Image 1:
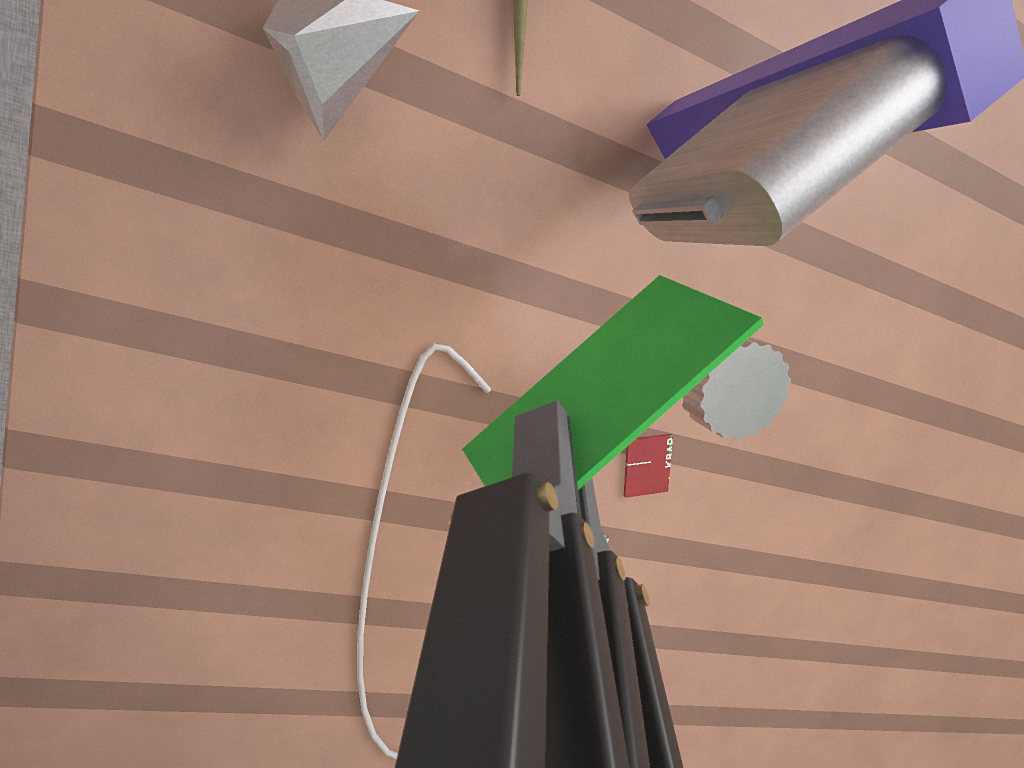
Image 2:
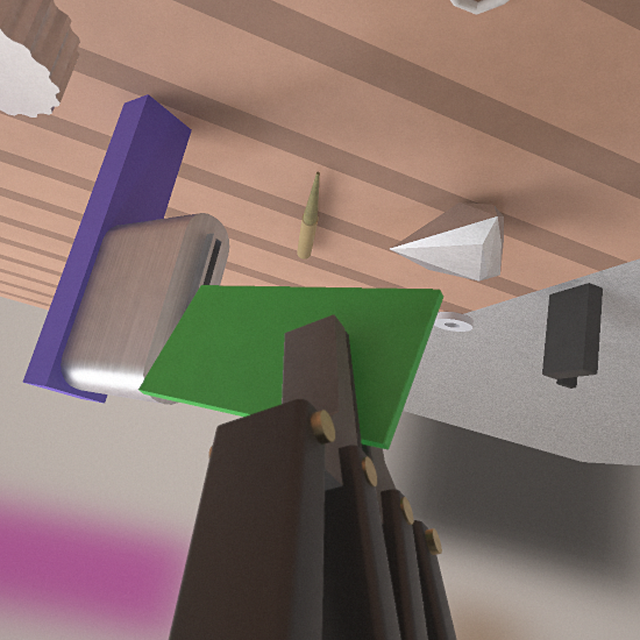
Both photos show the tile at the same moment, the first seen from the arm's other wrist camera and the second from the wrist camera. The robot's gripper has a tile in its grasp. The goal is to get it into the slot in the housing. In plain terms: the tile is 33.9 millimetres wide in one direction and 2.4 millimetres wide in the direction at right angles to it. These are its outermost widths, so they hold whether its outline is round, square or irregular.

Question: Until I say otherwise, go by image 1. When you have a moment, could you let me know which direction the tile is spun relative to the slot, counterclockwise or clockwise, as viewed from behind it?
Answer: Clockwise
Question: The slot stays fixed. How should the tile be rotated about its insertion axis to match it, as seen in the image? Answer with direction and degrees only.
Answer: counterclockwise 16 degrees
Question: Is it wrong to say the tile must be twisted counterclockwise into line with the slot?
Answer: No
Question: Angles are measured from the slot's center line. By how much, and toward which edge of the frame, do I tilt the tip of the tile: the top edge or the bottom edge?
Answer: 2° toward the bottom edge
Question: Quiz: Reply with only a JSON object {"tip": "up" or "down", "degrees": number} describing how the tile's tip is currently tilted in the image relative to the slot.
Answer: {"tip": "up", "degrees": 2}
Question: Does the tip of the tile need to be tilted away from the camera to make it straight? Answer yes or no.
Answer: no
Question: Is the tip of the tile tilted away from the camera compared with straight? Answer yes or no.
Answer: yes
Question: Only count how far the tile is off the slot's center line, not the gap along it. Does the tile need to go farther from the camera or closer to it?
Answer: Farther from the camera, by 12.5 mm.
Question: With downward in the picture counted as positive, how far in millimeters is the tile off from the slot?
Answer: +22.5 mm
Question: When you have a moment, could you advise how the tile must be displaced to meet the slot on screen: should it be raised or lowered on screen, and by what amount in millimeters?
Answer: Raised, 22.5 mm
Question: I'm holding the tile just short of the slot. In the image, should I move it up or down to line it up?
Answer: up
